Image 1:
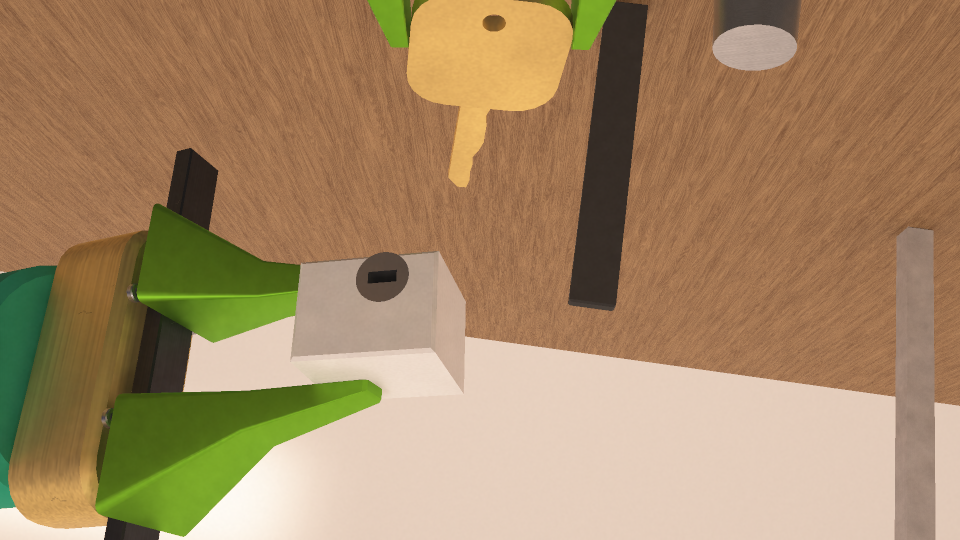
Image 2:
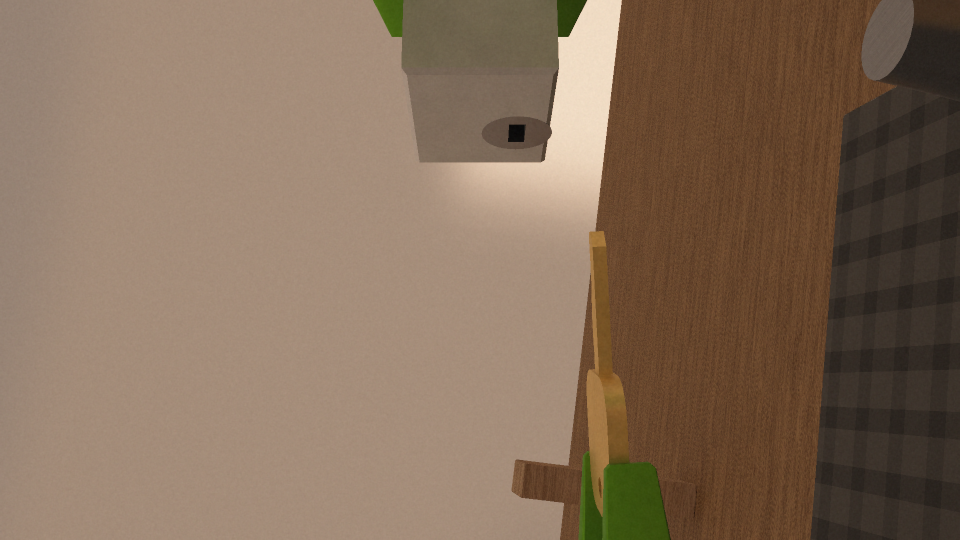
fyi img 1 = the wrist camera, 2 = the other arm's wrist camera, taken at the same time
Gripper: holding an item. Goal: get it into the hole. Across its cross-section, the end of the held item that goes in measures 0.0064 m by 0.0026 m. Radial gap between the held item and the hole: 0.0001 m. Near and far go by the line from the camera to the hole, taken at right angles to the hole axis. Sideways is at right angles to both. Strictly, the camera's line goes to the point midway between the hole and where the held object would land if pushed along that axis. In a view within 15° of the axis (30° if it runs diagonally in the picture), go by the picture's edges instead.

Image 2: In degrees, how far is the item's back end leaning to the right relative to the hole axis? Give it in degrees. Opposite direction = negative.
1
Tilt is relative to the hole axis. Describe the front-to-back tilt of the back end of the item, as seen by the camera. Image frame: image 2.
Leaning away from the camera
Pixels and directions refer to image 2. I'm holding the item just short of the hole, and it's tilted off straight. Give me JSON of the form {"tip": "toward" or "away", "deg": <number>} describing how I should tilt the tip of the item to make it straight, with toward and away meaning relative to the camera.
{"tip": "away", "deg": 19}
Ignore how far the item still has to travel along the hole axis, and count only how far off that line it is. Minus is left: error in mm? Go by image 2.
14 mm
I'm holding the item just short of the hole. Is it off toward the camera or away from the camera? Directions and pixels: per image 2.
It's off away from the camera.
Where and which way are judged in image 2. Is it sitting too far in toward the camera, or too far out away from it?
Too far out away from it
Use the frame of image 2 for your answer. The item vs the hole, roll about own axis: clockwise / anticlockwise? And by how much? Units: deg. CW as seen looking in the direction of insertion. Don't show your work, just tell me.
0°
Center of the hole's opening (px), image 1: [382, 276]
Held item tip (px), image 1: [461, 182]
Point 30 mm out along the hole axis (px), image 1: [336, 210]
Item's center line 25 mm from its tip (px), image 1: [476, 108]
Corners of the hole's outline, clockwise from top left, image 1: [368, 272], [396, 269], [396, 281], [367, 283]
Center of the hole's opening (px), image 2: [516, 133]
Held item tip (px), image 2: [596, 231]
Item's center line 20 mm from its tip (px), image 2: [601, 334]
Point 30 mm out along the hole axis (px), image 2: [519, 295]
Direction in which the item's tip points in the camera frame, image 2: [-0.05, -1.00, -0.01]
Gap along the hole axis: 11 mm
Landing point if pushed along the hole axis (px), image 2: [594, 181]
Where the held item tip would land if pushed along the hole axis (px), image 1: [472, 206]
